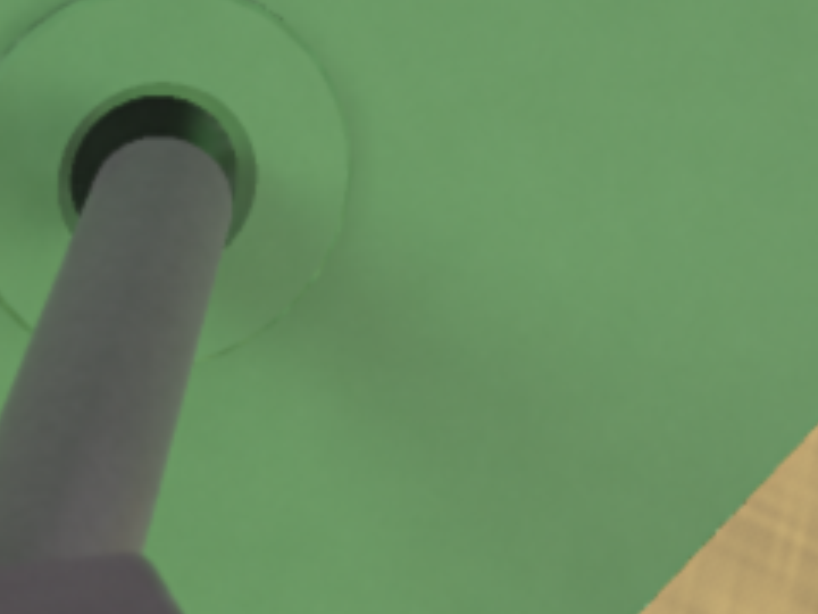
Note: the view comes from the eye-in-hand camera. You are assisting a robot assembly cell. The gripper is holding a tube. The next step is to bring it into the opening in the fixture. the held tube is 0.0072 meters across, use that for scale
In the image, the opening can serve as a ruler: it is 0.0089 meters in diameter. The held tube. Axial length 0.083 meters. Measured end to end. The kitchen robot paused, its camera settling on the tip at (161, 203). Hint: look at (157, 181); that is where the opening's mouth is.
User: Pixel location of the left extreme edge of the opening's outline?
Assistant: (73, 183)
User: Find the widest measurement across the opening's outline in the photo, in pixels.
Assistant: 172
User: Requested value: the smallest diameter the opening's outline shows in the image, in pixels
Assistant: 161
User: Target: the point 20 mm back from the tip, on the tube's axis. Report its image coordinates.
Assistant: (105, 370)
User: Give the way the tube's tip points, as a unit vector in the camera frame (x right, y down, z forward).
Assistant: [0.26, -0.40, 0.88]
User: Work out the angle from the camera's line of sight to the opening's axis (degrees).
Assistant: 18.3
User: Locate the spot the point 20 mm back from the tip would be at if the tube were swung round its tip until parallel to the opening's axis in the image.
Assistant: (261, 313)
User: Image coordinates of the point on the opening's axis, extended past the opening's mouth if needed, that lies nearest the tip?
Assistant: (167, 192)
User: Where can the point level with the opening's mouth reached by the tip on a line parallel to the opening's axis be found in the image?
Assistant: (151, 192)
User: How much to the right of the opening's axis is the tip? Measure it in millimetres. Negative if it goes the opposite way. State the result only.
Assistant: -0.3
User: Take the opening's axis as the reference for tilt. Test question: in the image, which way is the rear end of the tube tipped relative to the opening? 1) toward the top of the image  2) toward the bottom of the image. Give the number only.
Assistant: 2
